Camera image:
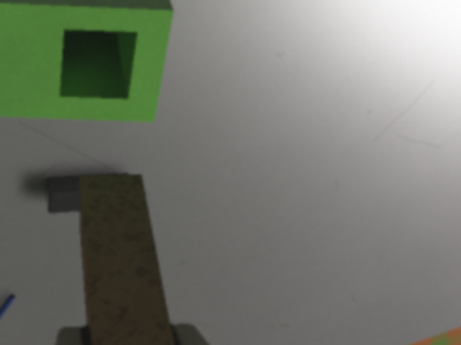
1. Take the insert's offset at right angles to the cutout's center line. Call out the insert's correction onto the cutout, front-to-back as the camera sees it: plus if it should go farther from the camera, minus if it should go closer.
-38.2 mm

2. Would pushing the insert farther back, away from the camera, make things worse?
Yes

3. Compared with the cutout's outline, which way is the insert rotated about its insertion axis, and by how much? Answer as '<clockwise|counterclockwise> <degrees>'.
counterclockwise 4

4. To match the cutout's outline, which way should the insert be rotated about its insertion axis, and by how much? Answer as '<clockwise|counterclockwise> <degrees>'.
clockwise 4

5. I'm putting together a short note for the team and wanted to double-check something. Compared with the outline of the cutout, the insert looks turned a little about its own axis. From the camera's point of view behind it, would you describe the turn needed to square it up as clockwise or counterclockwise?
Clockwise
